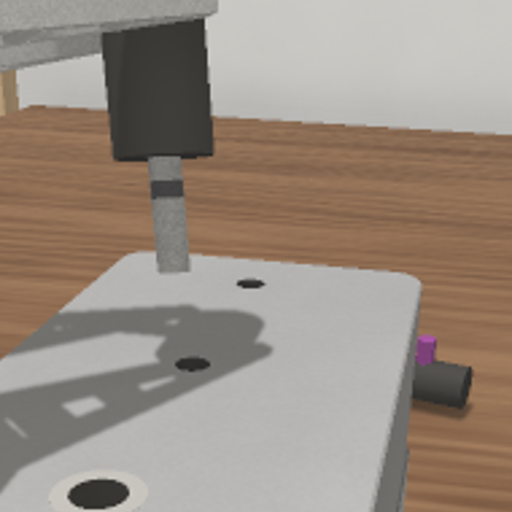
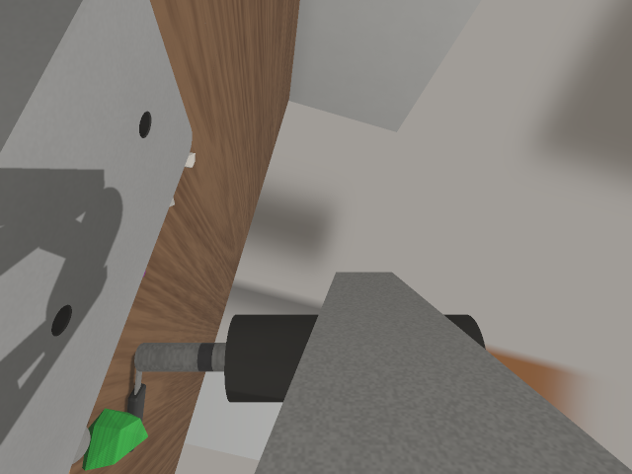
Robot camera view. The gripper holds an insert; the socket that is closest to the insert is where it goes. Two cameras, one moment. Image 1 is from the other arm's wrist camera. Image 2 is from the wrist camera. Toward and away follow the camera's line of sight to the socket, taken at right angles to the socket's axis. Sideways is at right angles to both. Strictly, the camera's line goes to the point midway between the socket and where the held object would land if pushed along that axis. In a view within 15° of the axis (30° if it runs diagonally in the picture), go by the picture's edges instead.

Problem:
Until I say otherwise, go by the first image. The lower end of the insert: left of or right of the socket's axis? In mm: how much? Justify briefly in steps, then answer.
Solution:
Tip at (174, 272), socket at (192, 364)
Gap along the axis ≈ 14.7 mm
Pushed straight in, it lands at (177, 369)
Its miss has a component of 15.6 px left
Scale that way ≈ 6.82 px/mm
Offset = 15.6 / 6.82 = 2.3 mm
So: Left, 2.3 mm
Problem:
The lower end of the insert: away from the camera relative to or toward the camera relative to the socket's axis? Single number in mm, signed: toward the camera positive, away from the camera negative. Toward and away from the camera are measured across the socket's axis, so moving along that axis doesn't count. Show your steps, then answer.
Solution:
The first image: tip at (174, 272), socket at (192, 364)
The second image: tip at (140, 357), socket at (62, 320)
Let g be the gap along the axis, d the offset away from the first image's camera, and s the offset to the right in the first image
s ≈ -2.3 mm
In the first image it looks 12.7 mm out along the axis: 0.92 g + 0.39 d = 12.7
In the second image it looks 2.6 mm across the axis (down is positive): -0.94 d - 0.34 s = 2.6
Solving: g = 14.6 mm, d = -1.9 mm
So: 1.9
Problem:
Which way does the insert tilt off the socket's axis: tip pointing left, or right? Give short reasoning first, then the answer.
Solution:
Tip at (174, 272)
30 mm back along its center line: (154, 41)
If it were straight, that would be at (167, 38)
The difference has a component of 14.1 px left
At about 7.89 px/mm, that's 14.1 / 7.89 = 1.8 mm
Its back end leans asin(1.8 / 30) = 3° that way, so its tip points right
So: Right
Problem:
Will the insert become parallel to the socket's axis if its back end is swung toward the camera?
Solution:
Yes
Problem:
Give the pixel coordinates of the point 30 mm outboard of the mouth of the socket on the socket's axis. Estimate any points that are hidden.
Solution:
(188, 156)
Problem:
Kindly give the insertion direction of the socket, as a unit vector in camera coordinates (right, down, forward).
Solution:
[-0.03, 0.88, 0.48]
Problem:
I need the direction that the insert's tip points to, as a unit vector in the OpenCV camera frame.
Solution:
[0.06, 0.97, 0.24]
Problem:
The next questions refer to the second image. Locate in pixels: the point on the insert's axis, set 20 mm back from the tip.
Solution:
(262, 357)
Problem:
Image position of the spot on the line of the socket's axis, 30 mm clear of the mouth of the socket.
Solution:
(236, 363)
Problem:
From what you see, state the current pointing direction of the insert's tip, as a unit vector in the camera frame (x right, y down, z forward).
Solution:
[-1.00, 0.00, 0.00]
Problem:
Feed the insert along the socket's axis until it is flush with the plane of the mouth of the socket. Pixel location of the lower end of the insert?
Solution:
(50, 335)
